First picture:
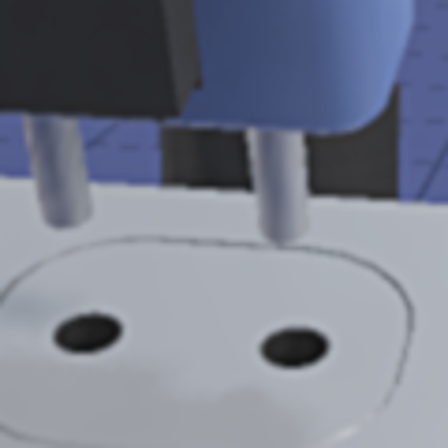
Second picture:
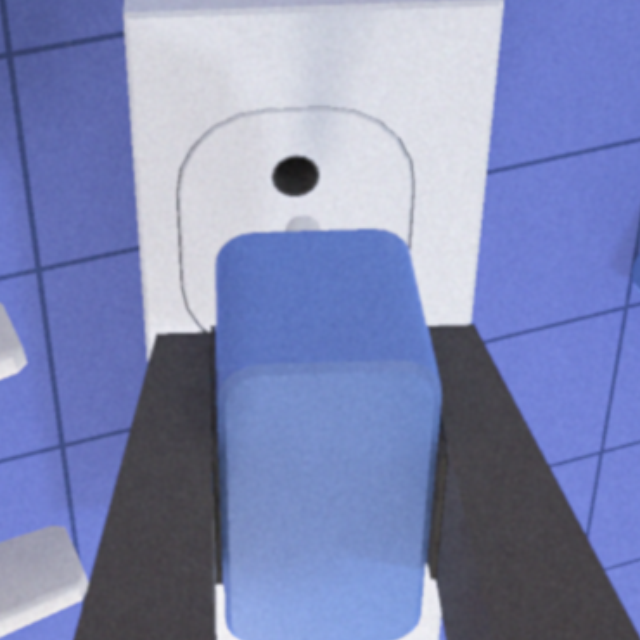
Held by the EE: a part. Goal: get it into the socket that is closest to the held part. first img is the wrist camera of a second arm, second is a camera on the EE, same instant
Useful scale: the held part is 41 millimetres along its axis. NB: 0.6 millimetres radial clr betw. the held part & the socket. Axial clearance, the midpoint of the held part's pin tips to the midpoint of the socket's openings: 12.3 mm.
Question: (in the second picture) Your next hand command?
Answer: It's lined up and straight, so push it straight in.
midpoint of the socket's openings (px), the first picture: x=191, y=340
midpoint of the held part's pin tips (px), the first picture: x=176, y=226
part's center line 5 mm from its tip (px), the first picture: x=169, y=176
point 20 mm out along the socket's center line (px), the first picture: x=164, y=149
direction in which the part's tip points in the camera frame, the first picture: [0.00, 0.77, 0.64]
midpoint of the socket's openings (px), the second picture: x=295, y=237
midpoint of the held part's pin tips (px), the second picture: x=301, y=291
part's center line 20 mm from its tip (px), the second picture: x=312, y=390
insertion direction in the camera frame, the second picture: [-0.01, -0.60, 0.80]
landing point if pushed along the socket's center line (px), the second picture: x=295, y=238
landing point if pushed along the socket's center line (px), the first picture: x=192, y=340

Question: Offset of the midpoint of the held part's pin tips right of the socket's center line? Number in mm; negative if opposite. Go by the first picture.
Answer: 0.1
